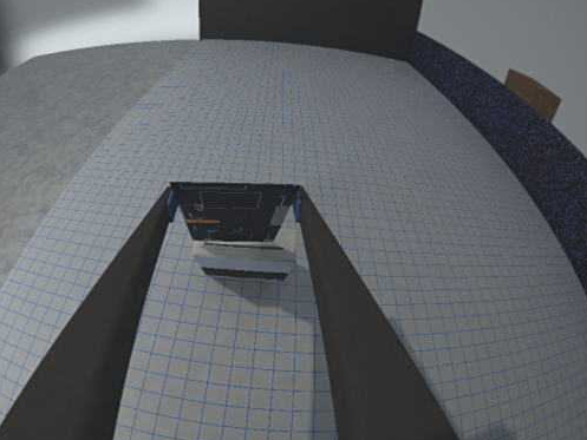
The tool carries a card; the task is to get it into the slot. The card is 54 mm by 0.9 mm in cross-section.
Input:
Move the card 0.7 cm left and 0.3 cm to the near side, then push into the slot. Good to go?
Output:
Not yet. That move goes the wrong way. Swing the card's rear end 3.0 degrees left, pivoting on its leading end. Roll it 3.9 degrees clockwise, as seen from its rear end. Shift the card 0.7 cm right and 0.3 cm to the near side. Then push it straight in.
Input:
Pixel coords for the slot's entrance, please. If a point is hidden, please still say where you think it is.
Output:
(243, 246)
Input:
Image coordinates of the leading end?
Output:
(233, 241)
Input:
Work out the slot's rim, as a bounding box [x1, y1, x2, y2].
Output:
[205, 242, 282, 249]
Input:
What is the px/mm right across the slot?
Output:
1.5
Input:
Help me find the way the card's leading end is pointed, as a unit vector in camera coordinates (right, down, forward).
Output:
[-0.05, 0.39, 0.92]
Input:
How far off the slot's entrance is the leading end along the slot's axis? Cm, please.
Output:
Unclear when looking along the axis: probably 0 to 1 cm. A look from the side would settle it.
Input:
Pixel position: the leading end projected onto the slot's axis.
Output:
(243, 244)
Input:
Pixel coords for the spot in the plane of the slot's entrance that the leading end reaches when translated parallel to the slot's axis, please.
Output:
(233, 242)
